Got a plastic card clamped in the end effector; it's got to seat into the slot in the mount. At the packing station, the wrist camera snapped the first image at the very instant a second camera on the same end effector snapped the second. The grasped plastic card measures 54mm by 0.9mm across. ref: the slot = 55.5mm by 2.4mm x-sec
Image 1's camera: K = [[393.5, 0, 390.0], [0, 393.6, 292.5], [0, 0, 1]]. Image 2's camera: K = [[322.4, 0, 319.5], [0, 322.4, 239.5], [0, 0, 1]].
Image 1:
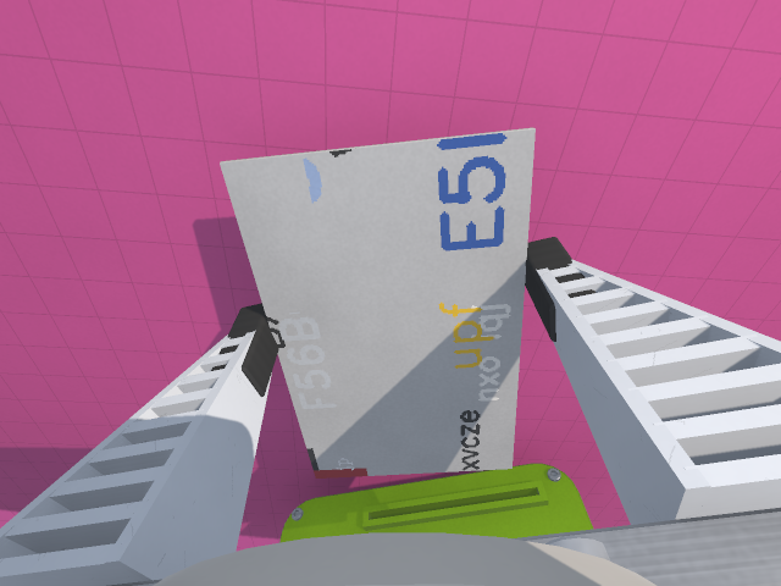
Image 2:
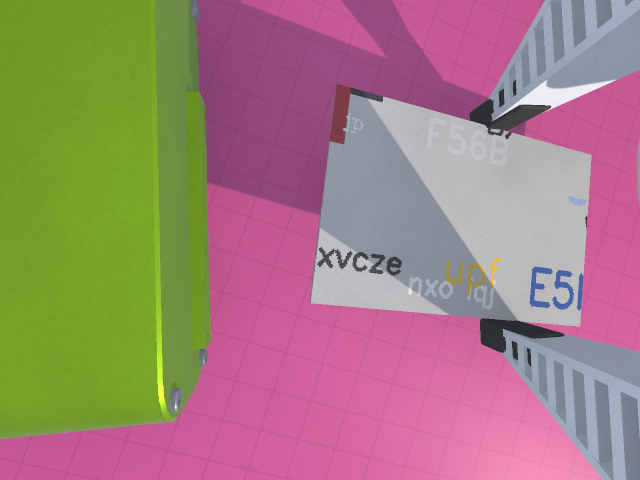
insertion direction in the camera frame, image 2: [-0.99, 0.03, -0.14]
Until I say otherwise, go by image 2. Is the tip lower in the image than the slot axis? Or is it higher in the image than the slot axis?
higher
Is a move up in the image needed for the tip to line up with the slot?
no
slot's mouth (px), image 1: [450, 503]
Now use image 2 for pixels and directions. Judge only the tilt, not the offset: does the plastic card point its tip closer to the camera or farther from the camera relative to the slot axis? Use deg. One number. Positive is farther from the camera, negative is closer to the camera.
-6
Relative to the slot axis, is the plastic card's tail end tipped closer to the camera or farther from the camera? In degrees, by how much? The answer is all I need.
6° farther
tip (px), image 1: [412, 472]
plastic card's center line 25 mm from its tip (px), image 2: [413, 207]
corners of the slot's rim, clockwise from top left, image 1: [368, 512], [537, 487], [539, 494], [368, 519]
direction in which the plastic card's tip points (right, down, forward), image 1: [0.10, 0.87, 0.48]
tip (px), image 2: [323, 191]
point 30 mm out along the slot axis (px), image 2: [328, 218]
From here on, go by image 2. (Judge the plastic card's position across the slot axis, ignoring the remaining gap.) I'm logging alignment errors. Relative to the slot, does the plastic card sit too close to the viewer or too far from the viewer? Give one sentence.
It sits too close to the viewer.
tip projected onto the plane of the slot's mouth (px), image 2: [201, 191]
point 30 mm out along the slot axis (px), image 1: [432, 453]
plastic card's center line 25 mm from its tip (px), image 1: [404, 406]
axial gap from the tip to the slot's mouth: 28.4 mm
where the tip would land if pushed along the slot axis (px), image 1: [432, 518]
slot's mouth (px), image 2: [205, 220]
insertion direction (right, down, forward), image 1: [0.26, 0.77, 0.58]
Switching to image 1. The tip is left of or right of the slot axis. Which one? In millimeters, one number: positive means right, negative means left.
-7.1
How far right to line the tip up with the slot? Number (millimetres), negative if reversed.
7.1
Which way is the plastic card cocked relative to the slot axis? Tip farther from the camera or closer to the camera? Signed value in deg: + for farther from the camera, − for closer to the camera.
-5
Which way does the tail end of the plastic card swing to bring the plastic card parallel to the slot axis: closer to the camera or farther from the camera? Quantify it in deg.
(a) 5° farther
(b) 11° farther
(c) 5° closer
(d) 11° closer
c
